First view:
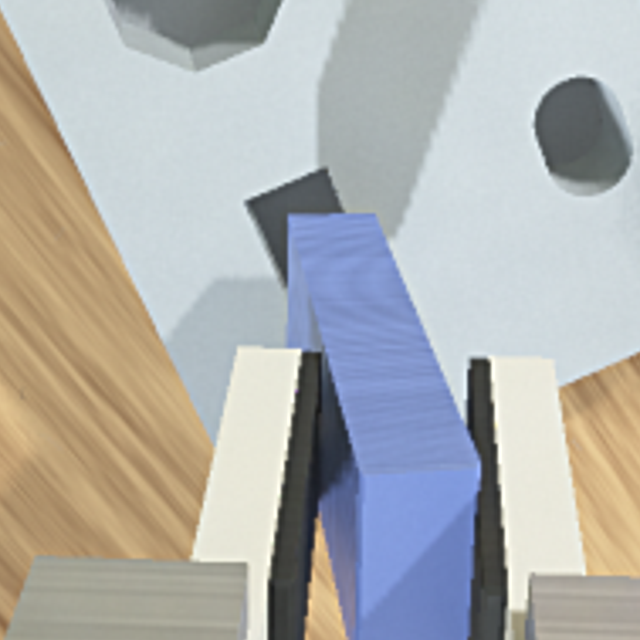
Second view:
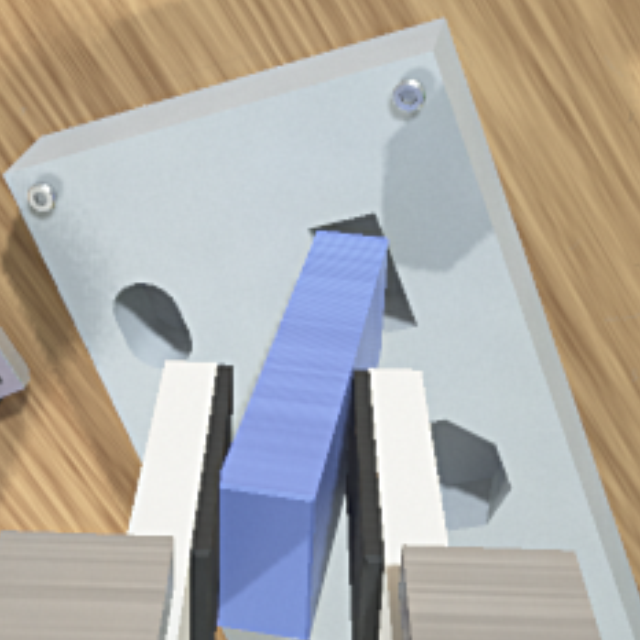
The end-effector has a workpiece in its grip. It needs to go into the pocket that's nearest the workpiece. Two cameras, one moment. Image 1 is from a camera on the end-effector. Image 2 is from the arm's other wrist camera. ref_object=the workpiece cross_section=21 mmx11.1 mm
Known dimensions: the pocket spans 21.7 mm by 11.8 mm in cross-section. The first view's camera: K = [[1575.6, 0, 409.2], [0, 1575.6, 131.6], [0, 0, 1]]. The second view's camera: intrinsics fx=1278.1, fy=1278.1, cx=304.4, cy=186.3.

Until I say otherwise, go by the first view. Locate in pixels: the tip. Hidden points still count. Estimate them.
[329, 288]
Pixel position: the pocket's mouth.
[314, 253]
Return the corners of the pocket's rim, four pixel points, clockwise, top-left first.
[243, 201], [325, 166], [384, 303], [304, 337]
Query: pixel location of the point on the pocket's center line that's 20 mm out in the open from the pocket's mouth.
[337, 314]
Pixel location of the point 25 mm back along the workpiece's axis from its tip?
[356, 376]
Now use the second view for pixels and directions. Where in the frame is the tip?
[350, 292]
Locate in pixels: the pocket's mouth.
[363, 278]
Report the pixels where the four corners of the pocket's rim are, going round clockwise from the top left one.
[307, 229], [375, 212], [418, 326], [352, 340]
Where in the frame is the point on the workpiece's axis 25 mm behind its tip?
[322, 378]
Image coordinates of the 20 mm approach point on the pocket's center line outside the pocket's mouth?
[341, 341]
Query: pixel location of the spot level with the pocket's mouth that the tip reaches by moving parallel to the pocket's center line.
[358, 268]
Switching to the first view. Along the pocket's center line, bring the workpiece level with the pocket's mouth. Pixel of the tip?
[320, 265]
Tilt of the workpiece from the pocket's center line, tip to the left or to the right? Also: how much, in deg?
1 deg right
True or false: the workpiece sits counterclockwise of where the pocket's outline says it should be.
False.
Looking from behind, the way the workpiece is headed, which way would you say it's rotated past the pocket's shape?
Clockwise.
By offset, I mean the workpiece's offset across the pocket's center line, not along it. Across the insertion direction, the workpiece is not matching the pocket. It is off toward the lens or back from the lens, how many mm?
Back from the lens, 1.9 mm.
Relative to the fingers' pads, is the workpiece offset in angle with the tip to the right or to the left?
left
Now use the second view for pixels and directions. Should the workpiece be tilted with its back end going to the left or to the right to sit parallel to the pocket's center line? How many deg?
1 deg left
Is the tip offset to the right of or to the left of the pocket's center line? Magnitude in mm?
1.2 mm left
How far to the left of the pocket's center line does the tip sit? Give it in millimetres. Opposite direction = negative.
+1.2
